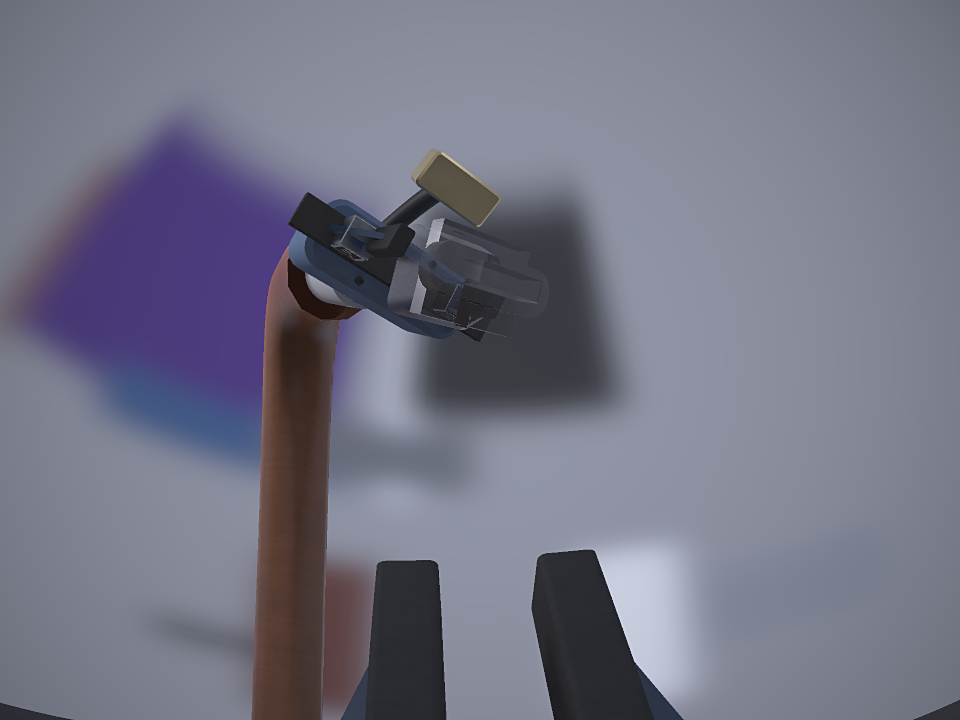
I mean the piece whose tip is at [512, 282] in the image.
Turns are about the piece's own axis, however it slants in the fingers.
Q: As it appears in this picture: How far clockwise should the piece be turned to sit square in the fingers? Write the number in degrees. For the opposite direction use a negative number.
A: 15
